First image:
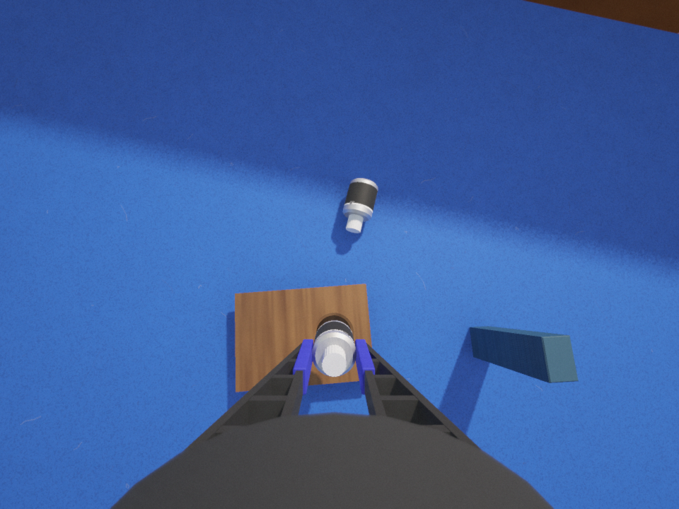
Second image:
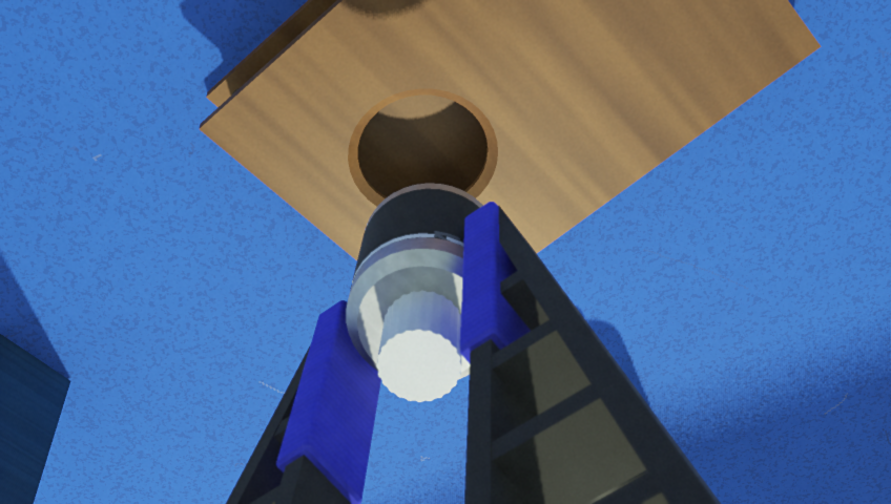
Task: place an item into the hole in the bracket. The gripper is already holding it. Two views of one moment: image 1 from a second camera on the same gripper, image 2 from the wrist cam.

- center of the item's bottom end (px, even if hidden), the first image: (334, 338)
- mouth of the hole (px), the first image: (333, 333)
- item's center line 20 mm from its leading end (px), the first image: (334, 349)
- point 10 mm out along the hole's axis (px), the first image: (333, 334)
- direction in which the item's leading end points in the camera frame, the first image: [-0.02, -0.02, 1.00]
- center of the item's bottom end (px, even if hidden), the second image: (432, 242)
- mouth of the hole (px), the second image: (423, 156)
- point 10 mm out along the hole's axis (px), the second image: (426, 181)
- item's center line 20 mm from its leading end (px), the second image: (426, 293)
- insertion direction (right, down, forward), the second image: [-0.08, -0.58, 0.81]
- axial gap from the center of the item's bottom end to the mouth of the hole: 31.4 mm
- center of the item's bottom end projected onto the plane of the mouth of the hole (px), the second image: (421, 154)
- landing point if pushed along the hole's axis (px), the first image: (333, 334)
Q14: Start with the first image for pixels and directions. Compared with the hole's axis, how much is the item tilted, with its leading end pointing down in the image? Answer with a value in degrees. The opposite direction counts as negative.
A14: -12
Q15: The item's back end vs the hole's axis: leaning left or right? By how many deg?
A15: 1 deg left
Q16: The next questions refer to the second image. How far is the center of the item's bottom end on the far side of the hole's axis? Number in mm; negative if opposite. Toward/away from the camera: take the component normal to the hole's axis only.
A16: -0.4
